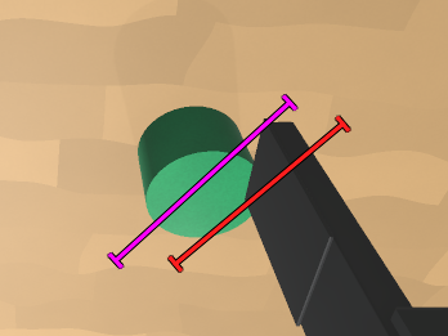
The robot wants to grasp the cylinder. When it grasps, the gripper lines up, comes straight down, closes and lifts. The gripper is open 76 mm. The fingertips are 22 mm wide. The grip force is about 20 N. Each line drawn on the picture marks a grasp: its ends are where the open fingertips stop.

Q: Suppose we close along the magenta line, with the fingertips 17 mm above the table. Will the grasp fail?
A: No
